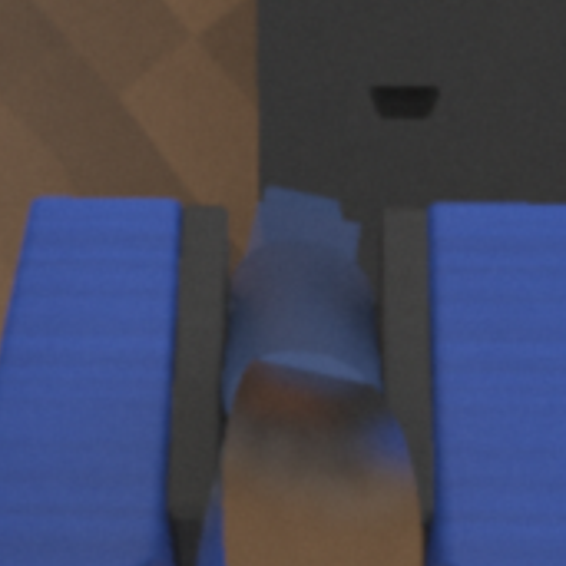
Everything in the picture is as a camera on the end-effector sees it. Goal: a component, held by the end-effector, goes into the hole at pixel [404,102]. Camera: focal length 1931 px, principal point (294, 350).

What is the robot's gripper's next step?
Tilt the component's back end 3° left and 2° up in the image, pivoting on its leading end. Turn it 13° counterclockwise, as seen from its back end. Shift the component 6.7 mm right and 3.0 mm up in the image. Then slide it straight in.

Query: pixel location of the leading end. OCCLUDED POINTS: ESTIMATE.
(300, 206)

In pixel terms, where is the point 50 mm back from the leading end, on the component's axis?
(305, 532)

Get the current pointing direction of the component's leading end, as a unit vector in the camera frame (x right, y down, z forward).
[0.00, -0.34, 0.94]

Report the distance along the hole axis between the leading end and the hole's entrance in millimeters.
Hard to tell from nearly end-on: about 17 to 33 mm. A side view would help.

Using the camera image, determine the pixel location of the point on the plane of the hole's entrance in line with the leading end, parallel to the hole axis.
(316, 141)

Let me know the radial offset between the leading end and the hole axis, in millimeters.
7.3 mm
